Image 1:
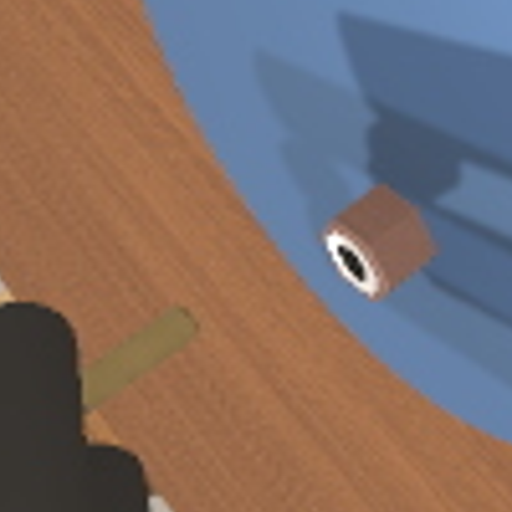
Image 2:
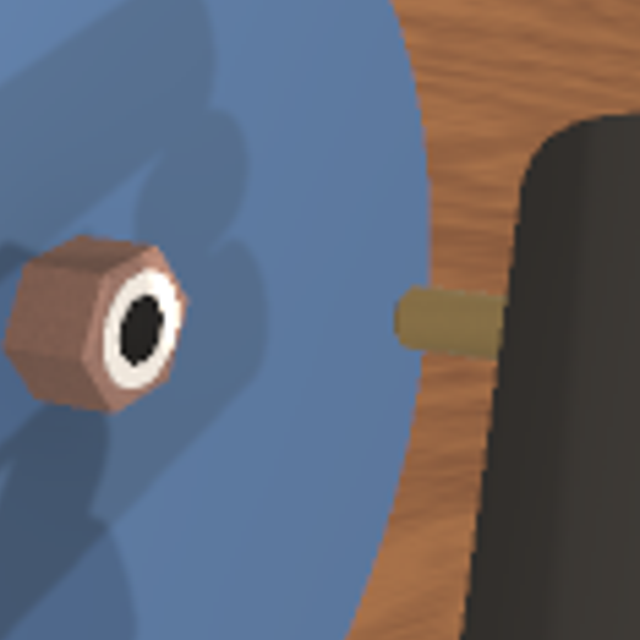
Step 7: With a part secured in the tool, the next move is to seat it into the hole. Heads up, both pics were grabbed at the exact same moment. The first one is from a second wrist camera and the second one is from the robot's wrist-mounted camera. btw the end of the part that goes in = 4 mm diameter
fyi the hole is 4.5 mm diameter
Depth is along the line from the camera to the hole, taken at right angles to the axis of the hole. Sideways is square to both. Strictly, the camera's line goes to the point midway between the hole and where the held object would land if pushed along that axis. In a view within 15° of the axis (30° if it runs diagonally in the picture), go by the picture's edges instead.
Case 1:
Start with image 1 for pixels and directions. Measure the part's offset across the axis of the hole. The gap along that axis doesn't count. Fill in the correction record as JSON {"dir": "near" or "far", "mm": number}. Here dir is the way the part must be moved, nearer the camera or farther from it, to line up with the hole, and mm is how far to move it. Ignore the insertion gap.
{"dir": "near", "mm": 4}
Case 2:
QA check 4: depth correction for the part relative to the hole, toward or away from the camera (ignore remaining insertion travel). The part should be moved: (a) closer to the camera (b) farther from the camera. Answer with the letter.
a
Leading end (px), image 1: [190, 317]
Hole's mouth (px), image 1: [352, 263]
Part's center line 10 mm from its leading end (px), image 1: [110, 374]
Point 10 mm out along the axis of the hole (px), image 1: [276, 321]
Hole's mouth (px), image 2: [140, 329]
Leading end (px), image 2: [404, 315]
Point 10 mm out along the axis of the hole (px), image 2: [268, 349]
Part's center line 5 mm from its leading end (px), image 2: [471, 324]
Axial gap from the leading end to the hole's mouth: 16 mm
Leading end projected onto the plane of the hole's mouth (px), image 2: [205, 286]
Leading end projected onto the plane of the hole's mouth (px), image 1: [310, 230]
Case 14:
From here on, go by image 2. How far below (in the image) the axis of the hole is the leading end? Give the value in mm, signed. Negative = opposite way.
-3
